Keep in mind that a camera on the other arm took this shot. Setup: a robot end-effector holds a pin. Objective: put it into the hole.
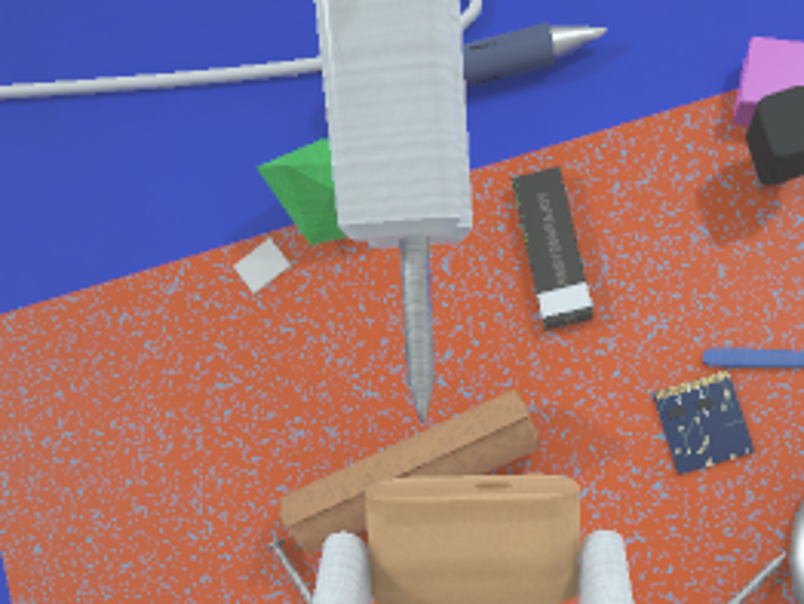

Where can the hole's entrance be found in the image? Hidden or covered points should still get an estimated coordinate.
[493, 485]

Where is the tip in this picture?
[423, 423]

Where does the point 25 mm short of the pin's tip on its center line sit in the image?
[415, 261]

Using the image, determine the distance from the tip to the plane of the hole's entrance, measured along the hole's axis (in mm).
11.0 mm

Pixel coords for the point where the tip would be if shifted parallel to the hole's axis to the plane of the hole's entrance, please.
[426, 489]

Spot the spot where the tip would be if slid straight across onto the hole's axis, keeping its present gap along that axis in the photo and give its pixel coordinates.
[491, 420]
